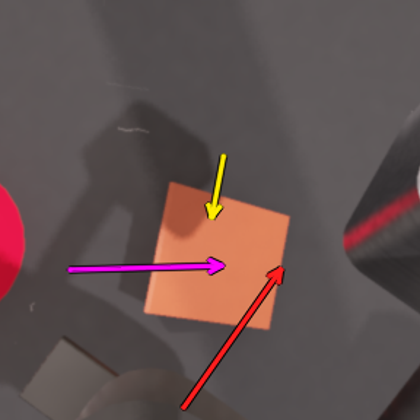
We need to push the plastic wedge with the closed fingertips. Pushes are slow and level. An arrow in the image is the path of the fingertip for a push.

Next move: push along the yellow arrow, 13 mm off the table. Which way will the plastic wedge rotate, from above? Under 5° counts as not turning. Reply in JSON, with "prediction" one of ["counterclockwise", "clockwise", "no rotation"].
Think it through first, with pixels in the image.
The push goes from (223, 155) to (211, 217).
In the image, it goes mostly down.
The center of mass is at (203, 257).
The push's line passes through the center of mass.
Pushing down, through the center of mass, slides it with almost no turn.
Answer: {"prediction": "no rotation"}
